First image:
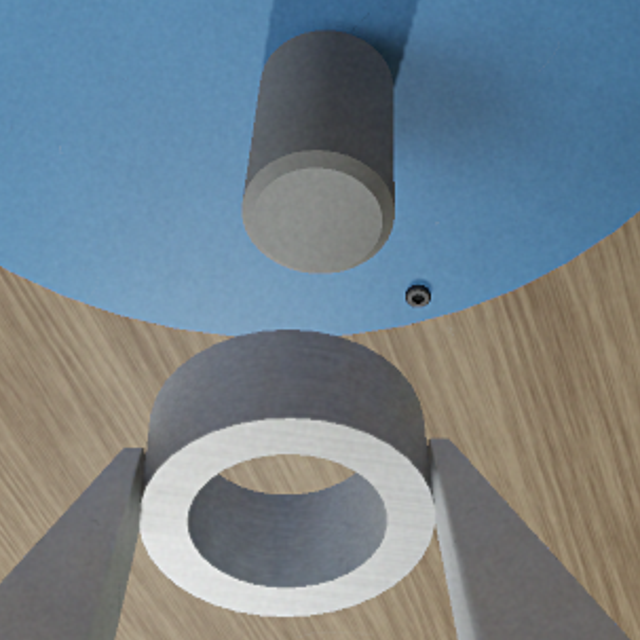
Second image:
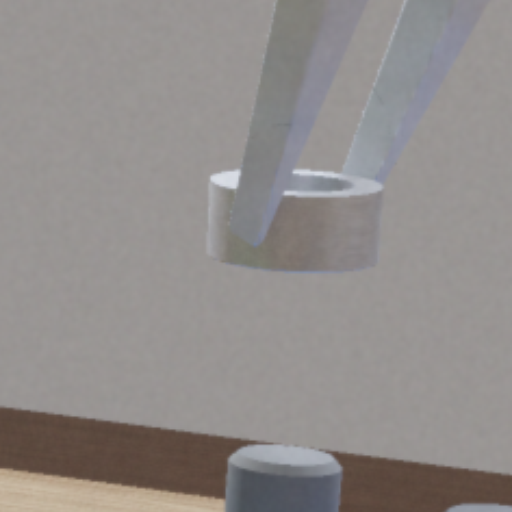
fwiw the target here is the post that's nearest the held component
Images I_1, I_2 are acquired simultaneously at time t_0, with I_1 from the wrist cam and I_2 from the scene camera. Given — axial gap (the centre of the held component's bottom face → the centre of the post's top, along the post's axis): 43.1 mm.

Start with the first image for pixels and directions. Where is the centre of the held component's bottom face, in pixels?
(287, 431)
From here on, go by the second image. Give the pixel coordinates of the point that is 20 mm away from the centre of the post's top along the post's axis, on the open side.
(293, 364)
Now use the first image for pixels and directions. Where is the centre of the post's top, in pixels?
(317, 221)
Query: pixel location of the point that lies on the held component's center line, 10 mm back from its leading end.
(287, 486)
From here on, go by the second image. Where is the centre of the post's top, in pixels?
(286, 454)
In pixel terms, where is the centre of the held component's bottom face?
(293, 256)
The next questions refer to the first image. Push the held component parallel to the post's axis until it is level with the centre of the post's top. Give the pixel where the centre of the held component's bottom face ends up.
(302, 240)
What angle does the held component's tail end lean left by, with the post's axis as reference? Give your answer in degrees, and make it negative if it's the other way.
-4
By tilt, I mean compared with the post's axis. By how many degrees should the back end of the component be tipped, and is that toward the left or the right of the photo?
4°, toward the left.
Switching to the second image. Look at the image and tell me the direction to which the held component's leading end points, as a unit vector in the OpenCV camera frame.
[-0.05, 0.98, 0.17]
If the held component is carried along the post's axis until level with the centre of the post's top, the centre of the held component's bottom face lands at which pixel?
(277, 450)
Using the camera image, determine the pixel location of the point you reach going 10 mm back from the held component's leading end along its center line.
(295, 211)
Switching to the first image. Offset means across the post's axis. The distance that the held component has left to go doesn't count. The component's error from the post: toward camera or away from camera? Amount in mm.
Away from camera, 4.2 mm.
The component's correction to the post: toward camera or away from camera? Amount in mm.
Toward camera, 4.2 mm.
